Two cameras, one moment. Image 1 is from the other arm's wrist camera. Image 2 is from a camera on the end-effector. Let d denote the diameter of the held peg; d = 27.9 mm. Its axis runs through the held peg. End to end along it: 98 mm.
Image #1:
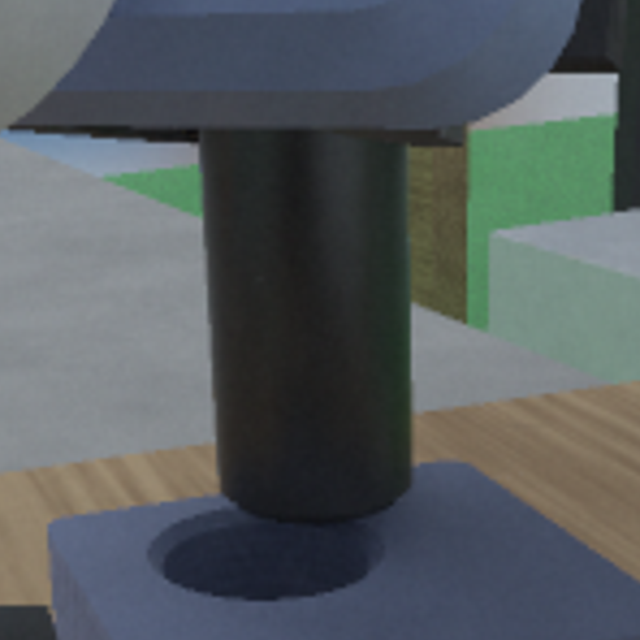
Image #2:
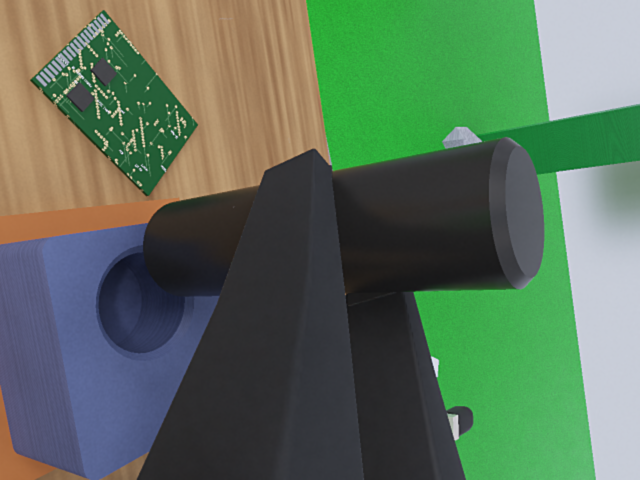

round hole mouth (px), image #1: (265, 549)
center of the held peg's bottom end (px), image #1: (315, 493)
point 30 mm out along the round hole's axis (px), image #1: (259, 335)
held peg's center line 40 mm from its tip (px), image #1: (305, 219)
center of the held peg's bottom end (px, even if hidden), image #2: (180, 249)
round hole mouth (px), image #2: (149, 302)
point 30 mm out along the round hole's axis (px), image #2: (225, 301)
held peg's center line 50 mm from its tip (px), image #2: (315, 234)
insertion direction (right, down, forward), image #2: [-0.81, 0.07, 0.58]
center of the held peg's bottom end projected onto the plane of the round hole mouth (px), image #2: (176, 249)
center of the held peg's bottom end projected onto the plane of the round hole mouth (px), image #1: (315, 503)
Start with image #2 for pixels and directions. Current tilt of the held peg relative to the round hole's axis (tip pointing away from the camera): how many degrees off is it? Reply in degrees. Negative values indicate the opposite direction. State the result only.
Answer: 1
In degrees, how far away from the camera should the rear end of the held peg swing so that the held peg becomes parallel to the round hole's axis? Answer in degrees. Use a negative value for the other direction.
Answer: 1
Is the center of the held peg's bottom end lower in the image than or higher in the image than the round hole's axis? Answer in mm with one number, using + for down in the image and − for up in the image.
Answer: -15
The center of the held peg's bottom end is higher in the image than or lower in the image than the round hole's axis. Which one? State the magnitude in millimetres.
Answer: higher, 15 mm
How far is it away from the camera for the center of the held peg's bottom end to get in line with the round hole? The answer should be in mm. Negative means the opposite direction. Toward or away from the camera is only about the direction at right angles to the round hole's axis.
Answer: -10
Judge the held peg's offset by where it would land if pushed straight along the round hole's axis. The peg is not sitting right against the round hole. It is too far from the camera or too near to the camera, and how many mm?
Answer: Too far from the camera, by 10 mm.
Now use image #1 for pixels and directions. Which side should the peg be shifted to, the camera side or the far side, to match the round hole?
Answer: The camera side, 16 mm.
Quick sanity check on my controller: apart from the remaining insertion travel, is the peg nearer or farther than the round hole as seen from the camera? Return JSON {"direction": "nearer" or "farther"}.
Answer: {"direction": "farther"}
